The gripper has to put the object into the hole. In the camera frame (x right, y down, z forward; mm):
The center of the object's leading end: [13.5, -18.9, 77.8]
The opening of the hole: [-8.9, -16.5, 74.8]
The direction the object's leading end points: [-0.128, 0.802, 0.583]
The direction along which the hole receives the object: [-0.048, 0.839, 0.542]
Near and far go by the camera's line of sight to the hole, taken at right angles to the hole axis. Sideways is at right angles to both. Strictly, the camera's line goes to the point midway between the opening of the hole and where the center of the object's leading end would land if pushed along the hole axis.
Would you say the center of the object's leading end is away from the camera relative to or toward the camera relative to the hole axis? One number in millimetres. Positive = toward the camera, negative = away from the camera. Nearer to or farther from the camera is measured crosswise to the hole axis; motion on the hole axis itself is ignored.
-5
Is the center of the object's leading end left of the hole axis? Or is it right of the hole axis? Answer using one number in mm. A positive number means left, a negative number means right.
-22
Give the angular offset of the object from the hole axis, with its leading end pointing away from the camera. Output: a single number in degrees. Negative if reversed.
+3
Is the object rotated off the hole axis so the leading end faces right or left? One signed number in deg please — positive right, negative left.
-5
